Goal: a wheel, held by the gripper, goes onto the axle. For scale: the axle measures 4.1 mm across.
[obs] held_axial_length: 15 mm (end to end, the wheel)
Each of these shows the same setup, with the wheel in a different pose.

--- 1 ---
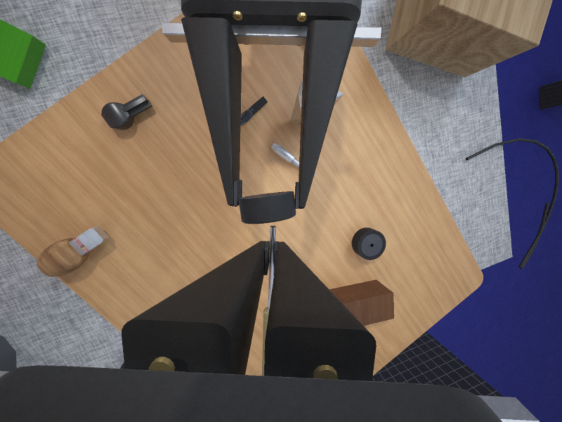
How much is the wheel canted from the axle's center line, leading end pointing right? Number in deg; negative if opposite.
+9

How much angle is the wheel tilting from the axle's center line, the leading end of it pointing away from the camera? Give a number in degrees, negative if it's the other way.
-1

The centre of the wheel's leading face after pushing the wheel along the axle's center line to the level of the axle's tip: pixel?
(268,224)

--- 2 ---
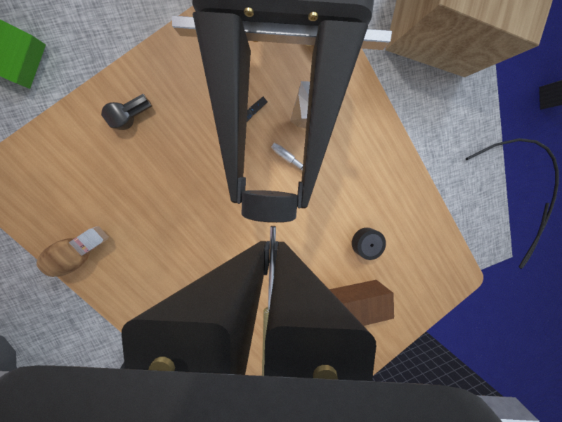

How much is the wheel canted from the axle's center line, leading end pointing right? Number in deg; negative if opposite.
-2

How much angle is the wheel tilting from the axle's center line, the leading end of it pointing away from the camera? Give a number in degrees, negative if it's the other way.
+1

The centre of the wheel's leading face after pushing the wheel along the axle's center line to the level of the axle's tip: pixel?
(268,224)

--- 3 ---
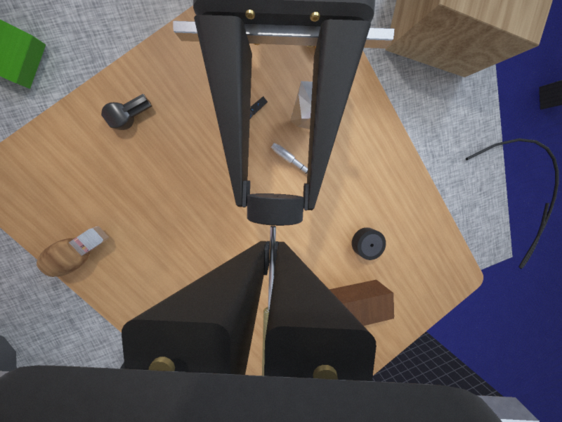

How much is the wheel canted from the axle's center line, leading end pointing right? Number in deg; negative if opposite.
-1

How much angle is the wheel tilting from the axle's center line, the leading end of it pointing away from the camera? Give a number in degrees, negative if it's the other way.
0

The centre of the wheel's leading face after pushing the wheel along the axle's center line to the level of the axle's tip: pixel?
(274,225)

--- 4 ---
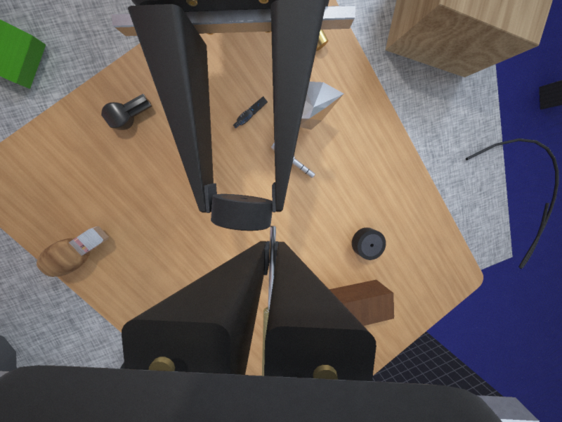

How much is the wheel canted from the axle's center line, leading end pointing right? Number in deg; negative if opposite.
-5

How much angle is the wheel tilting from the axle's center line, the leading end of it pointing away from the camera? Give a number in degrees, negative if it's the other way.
+1

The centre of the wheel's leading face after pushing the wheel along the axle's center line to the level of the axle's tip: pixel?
(241,227)

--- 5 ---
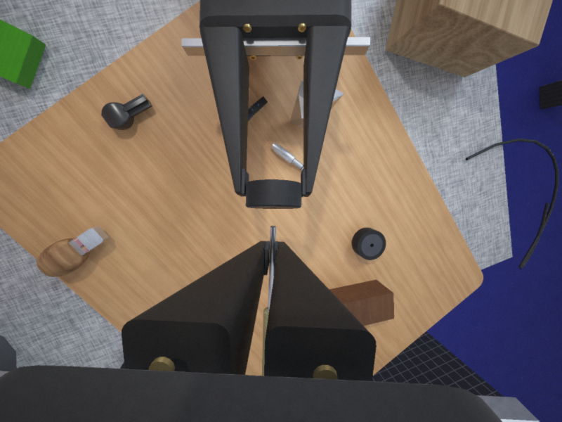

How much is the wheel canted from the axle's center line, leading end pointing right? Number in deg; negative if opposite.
+1

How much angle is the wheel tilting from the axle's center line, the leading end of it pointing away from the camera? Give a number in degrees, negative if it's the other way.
-11

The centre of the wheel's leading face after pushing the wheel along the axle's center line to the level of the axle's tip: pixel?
(273,225)

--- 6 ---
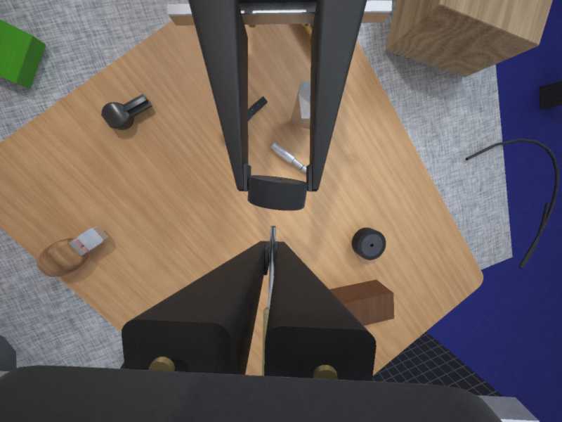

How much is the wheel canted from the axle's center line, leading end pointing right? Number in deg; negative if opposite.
-5

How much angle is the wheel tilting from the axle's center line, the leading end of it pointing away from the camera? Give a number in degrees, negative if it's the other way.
+4

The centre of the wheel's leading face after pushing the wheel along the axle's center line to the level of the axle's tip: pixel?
(275,226)

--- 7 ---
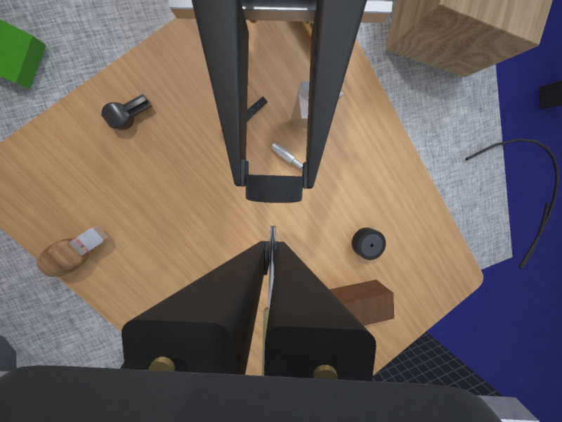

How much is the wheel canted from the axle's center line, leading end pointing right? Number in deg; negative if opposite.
0

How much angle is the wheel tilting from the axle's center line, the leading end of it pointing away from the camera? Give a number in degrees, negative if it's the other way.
0

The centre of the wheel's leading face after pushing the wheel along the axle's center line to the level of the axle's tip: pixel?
(273,225)

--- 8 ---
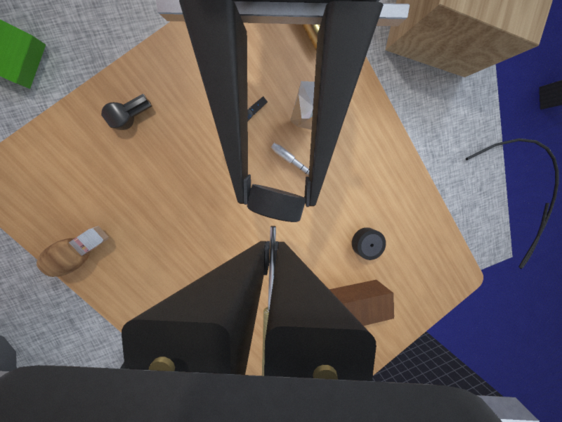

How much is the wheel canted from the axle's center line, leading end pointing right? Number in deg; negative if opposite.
-13

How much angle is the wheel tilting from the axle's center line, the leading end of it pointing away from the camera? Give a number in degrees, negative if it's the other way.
0

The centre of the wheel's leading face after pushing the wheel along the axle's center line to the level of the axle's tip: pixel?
(273,225)
